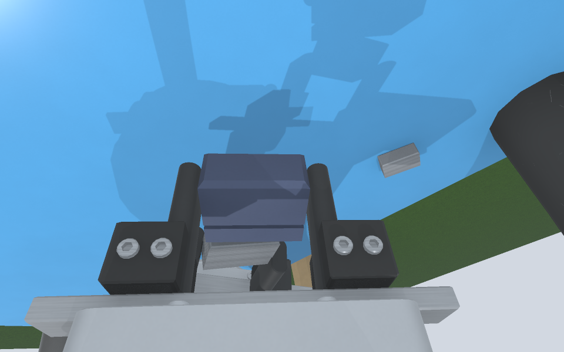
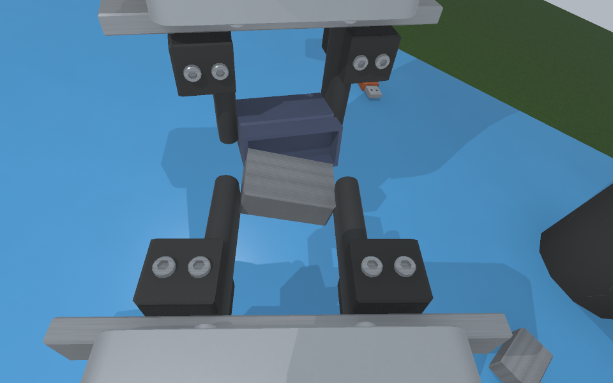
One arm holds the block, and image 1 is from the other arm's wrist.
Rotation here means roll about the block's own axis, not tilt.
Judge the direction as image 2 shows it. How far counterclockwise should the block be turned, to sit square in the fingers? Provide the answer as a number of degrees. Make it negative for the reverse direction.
+13.6
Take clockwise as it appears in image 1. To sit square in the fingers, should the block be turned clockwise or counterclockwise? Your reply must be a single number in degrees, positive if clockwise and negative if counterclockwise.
+13.6
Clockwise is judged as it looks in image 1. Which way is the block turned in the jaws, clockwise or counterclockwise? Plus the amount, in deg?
counterclockwise, 13.6 degrees
